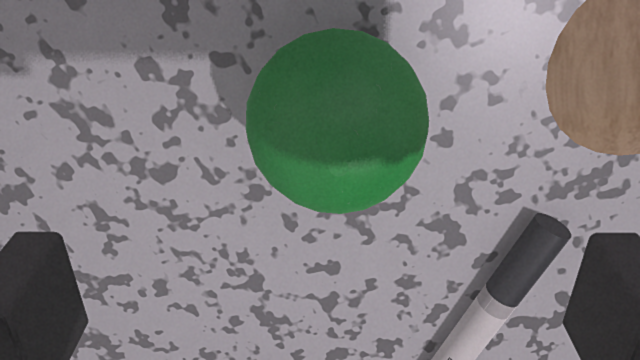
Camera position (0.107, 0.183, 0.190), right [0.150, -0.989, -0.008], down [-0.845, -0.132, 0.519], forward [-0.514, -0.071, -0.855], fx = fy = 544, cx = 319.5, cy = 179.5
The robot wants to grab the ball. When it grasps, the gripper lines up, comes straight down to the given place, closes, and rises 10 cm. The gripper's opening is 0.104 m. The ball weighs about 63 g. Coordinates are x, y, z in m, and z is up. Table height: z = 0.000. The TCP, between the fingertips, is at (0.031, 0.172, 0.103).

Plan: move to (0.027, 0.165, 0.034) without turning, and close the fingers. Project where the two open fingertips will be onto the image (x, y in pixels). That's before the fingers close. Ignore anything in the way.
(181, 147) and (503, 147)

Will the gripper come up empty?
No
